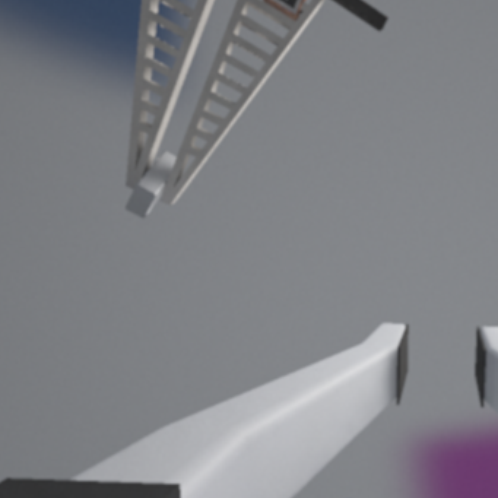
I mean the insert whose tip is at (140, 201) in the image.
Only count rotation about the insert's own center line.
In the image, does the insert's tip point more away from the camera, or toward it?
toward
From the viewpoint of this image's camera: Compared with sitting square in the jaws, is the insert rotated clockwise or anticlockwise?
clockwise
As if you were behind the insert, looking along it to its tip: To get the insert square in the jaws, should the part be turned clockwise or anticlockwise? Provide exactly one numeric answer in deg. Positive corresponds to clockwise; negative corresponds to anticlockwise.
8
